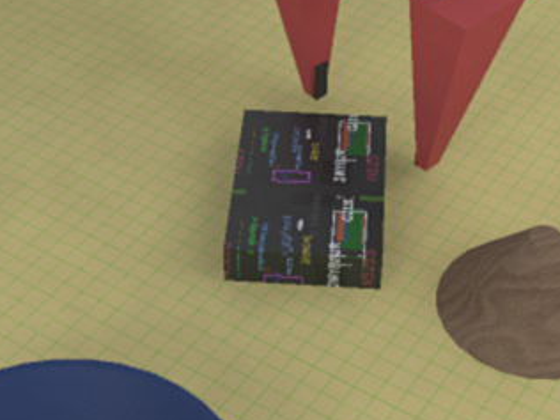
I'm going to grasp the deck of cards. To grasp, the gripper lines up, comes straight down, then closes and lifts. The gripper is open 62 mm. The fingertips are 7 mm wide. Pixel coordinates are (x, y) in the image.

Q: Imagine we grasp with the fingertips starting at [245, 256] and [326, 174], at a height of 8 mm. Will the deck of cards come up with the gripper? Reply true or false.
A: false
